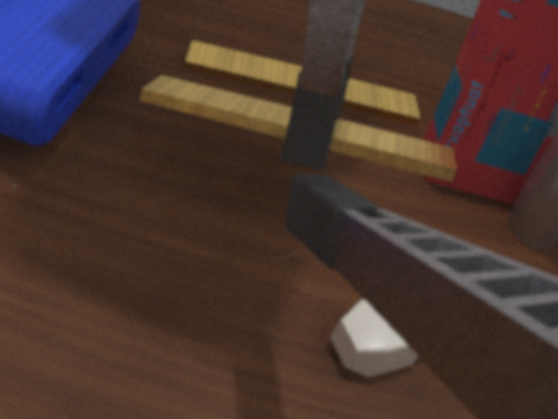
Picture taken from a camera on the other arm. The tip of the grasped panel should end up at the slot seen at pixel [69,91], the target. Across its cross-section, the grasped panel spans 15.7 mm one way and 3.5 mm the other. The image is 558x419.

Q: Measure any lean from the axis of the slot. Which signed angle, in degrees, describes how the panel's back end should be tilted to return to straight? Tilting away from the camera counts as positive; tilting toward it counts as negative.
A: +7°

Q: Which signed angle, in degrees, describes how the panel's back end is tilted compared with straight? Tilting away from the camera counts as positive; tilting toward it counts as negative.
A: -7°

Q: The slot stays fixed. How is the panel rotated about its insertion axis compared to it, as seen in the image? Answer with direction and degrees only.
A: clockwise 14 degrees

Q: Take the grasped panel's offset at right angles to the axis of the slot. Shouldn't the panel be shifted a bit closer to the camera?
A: Yes

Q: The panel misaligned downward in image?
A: No

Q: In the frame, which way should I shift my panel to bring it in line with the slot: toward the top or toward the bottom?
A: bottom

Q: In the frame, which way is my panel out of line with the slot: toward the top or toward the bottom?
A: top

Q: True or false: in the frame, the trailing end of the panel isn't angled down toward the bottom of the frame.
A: True
